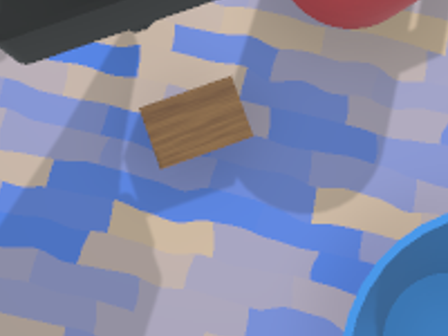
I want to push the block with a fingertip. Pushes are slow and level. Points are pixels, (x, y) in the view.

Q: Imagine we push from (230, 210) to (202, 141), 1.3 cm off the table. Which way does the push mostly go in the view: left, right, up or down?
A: up

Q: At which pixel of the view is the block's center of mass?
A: (195, 123)

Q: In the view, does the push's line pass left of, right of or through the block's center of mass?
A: Through it

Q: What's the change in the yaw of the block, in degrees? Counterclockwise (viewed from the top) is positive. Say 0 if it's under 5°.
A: 0
